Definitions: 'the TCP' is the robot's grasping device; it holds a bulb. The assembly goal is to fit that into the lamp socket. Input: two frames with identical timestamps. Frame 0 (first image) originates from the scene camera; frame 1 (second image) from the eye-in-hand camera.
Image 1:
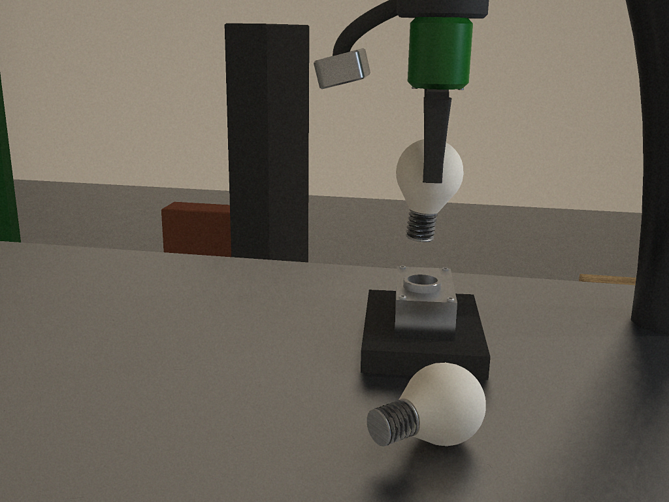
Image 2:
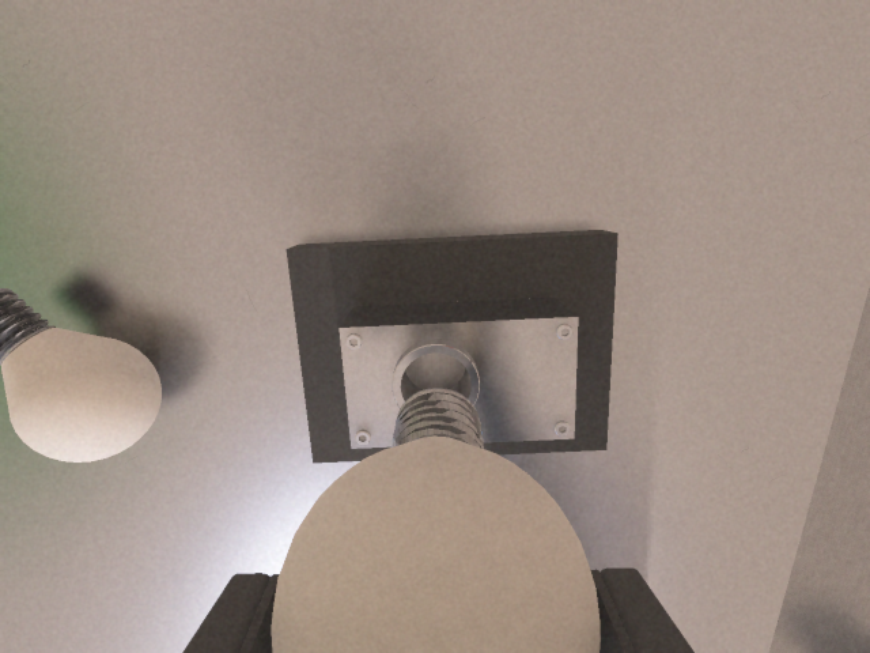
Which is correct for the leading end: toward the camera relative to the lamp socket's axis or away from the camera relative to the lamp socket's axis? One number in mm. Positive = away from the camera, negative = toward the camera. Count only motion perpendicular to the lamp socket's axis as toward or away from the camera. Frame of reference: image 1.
+0.1
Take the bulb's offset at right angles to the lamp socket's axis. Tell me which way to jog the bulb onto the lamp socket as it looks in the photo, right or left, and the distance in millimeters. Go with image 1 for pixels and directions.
Right, 4.7 millimeters
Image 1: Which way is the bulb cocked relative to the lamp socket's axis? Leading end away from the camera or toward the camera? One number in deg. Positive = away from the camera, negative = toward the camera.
+1
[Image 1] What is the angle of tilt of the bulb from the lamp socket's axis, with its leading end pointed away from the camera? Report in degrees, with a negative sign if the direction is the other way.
+1
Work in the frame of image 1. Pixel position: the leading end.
(419, 237)
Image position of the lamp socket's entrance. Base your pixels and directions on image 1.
(422, 279)
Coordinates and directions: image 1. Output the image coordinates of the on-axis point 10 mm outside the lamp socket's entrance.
(423, 269)
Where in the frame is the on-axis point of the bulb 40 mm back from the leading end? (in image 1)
(426, 194)
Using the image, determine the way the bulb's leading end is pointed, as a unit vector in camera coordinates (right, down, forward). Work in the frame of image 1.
[-0.10, 0.94, 0.34]
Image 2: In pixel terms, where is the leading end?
(437, 423)
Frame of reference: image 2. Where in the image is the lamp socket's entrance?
(435, 386)
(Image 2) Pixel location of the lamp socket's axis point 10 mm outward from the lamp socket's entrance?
(436, 397)
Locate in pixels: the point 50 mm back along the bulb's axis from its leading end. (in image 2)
(436, 558)
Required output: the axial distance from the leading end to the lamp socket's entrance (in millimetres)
39.2 mm
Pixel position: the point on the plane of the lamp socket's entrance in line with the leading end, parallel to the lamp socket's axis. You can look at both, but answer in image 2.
(436, 375)
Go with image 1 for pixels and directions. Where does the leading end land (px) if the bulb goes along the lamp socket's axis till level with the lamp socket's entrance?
(417, 279)
